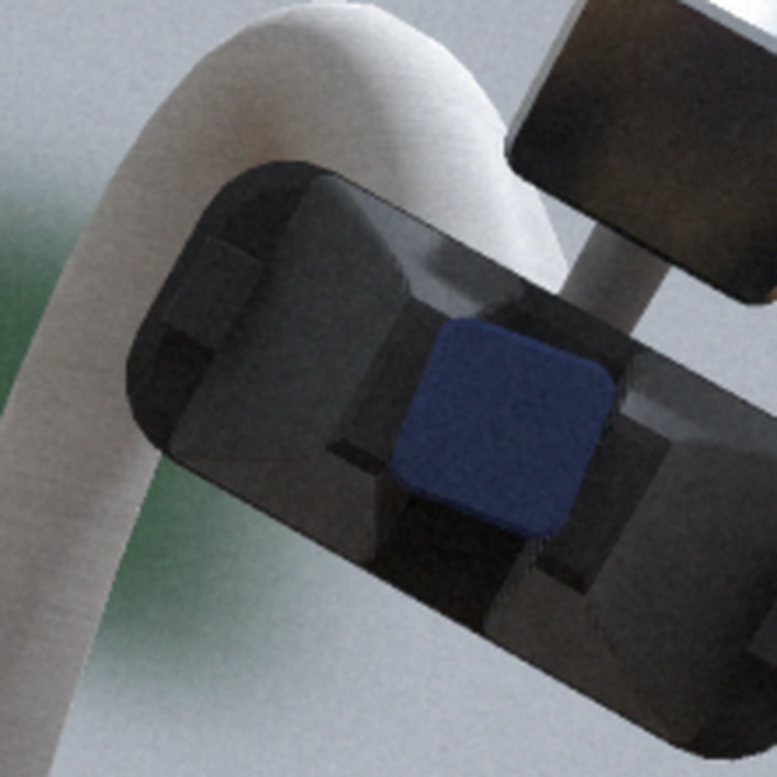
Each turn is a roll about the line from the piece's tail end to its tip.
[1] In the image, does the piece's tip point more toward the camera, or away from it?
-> toward

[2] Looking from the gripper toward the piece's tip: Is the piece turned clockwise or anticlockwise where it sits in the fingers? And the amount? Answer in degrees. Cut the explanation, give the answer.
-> 9° clockwise

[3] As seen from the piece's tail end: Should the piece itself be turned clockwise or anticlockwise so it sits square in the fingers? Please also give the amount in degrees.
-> 9° anticlockwise

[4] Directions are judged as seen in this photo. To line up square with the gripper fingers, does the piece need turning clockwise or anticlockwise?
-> clockwise

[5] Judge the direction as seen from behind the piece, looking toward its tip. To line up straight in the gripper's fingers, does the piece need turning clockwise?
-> no
